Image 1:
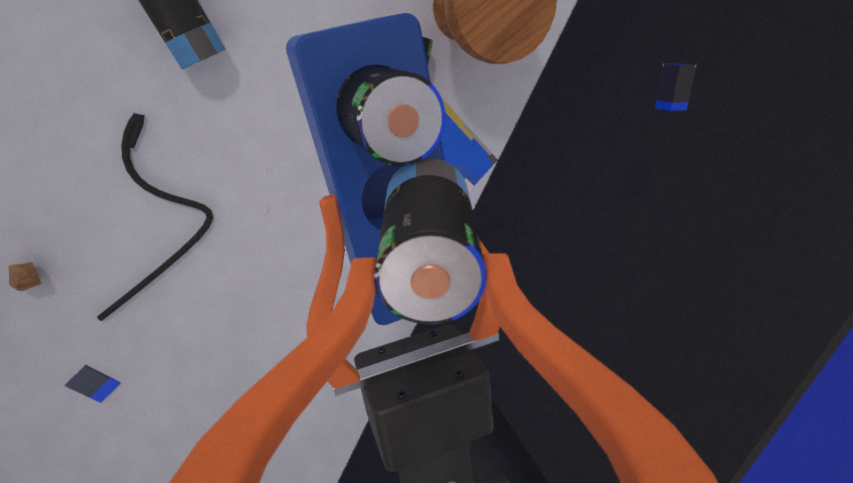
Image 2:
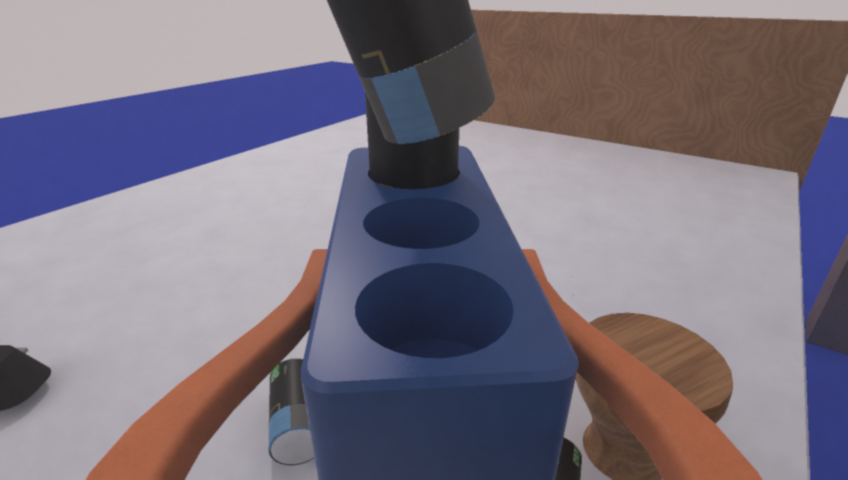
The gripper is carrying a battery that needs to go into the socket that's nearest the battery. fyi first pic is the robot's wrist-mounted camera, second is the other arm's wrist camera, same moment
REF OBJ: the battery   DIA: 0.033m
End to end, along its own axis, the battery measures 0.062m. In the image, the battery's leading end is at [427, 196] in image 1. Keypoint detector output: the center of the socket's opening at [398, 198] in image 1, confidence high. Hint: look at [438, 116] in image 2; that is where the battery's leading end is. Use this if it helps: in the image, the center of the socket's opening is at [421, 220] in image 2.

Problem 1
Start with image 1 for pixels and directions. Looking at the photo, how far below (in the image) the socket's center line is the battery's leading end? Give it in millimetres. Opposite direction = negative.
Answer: -8.9
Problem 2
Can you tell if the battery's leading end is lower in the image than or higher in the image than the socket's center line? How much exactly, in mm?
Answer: 8.9 mm higher
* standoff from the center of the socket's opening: 28.7 mm
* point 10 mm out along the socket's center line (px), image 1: [404, 204]
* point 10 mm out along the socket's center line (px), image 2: [421, 189]
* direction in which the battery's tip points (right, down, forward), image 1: [-0.01, -0.49, 0.87]
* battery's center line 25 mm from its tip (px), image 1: [428, 224]
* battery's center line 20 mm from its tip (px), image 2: [414, 45]
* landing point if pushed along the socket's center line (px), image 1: [406, 178]
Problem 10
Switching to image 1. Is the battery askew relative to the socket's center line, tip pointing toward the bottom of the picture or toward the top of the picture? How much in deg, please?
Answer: 6 degrees up
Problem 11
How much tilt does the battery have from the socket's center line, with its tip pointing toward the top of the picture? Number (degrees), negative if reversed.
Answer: 6
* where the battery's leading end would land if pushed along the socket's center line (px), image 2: [437, 208]
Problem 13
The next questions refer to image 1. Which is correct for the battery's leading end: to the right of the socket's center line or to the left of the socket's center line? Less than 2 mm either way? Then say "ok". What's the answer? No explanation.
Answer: right
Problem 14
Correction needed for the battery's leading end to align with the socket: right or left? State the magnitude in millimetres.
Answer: 3.9 mm left
